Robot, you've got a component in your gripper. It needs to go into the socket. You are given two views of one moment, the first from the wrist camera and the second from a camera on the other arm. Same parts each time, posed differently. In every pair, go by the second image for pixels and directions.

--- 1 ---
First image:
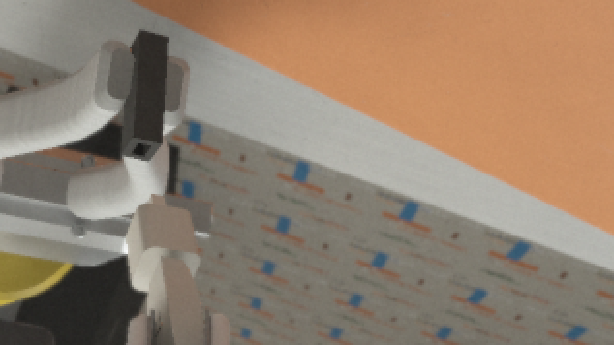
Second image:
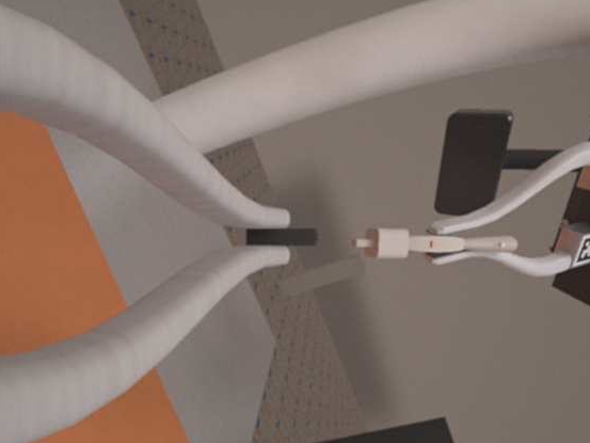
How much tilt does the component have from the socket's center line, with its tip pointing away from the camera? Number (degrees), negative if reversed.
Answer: -26.3
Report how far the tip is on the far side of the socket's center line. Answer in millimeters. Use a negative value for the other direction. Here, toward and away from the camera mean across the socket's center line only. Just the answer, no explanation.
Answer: 4
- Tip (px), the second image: (353, 242)
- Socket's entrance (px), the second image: (316, 237)
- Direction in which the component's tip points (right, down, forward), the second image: [-0.96, 0.02, -0.29]

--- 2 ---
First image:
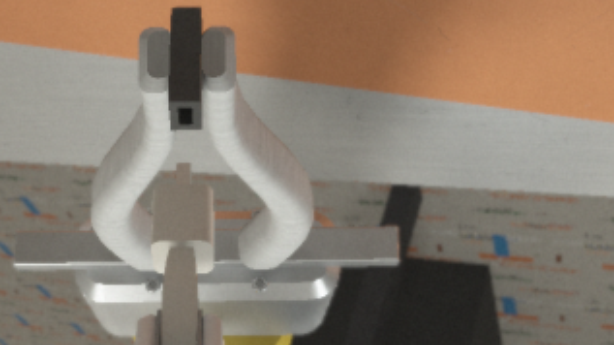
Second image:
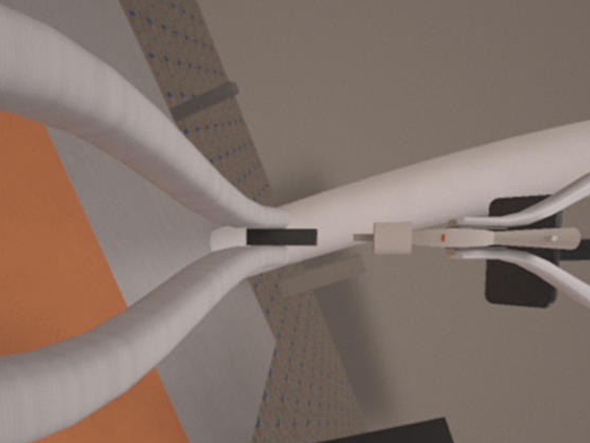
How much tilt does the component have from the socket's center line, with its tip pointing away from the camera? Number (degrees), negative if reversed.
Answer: 0.0
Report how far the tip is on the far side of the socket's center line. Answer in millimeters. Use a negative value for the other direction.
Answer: 0
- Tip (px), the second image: (353, 237)
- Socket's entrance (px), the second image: (316, 237)
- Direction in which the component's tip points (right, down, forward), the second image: [-0.99, -0.02, 0.17]

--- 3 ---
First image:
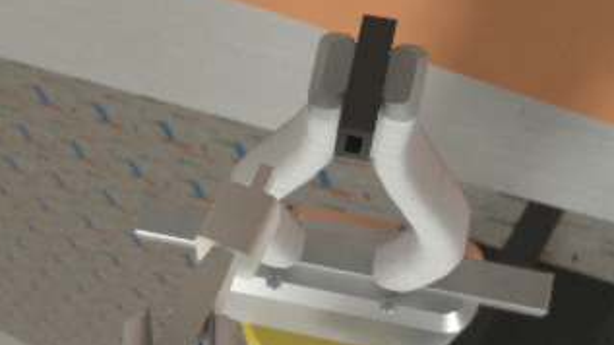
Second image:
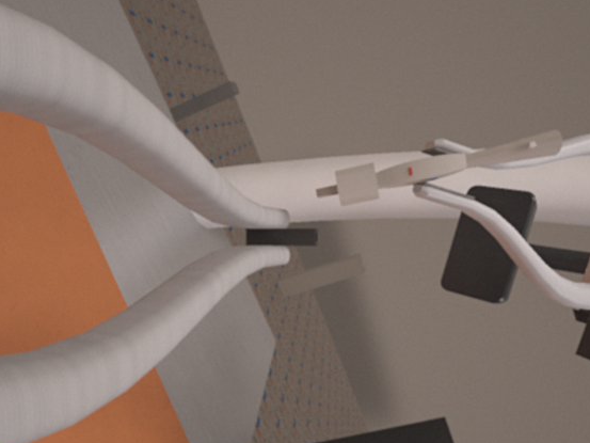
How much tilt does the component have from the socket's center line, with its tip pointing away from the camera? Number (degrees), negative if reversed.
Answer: 2.0
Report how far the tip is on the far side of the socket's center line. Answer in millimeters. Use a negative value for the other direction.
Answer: -10
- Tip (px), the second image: (317, 193)
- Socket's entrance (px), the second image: (316, 237)
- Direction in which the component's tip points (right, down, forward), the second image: [-0.96, 0.16, 0.23]

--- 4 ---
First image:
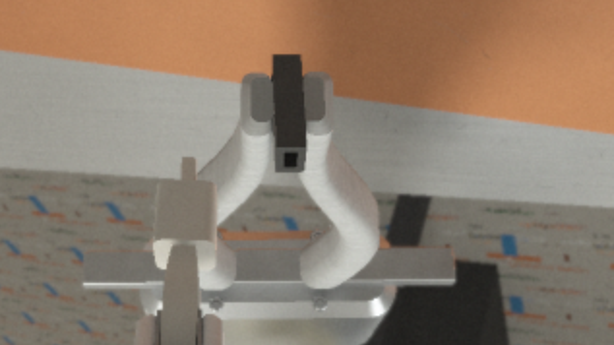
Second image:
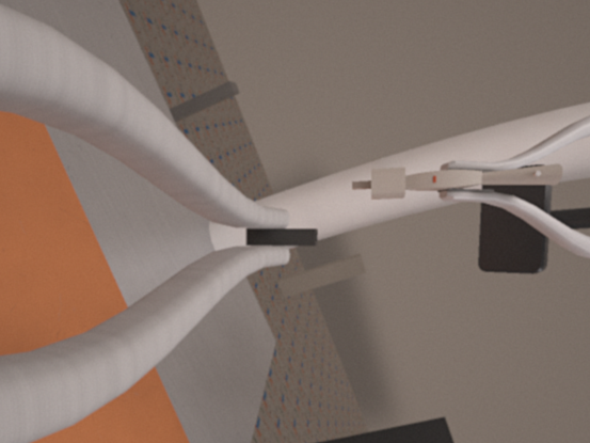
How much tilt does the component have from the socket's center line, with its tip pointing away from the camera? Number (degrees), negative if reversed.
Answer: 2.5
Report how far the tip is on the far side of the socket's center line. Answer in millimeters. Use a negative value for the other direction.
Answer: 15
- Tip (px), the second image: (352, 185)
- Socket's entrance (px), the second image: (316, 237)
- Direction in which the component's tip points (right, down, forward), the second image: [-0.98, 0.01, 0.22]
